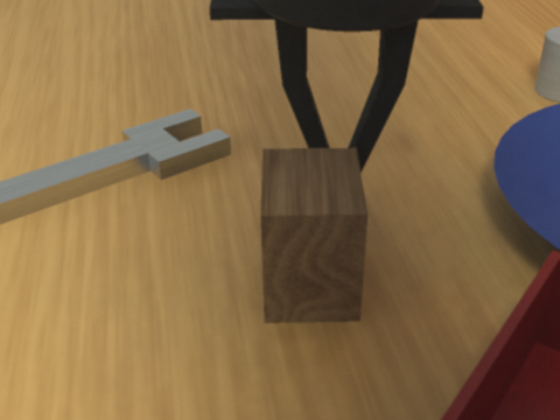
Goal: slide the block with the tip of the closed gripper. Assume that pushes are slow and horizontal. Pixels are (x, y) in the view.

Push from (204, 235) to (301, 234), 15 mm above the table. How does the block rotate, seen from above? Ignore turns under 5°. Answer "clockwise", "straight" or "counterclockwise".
clockwise
